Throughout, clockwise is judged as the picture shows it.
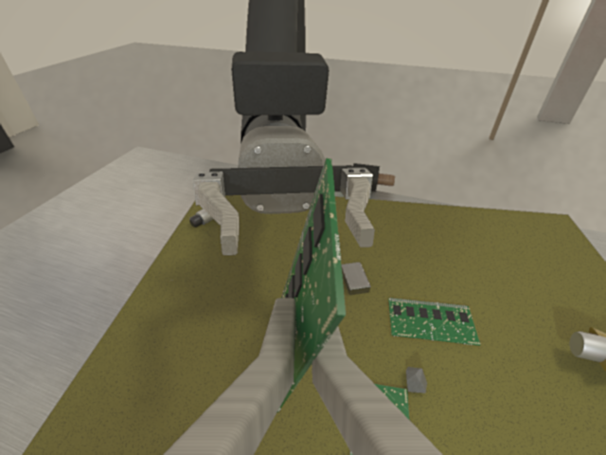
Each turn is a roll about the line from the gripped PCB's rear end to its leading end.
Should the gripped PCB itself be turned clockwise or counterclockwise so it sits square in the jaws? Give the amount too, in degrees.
12° counterclockwise
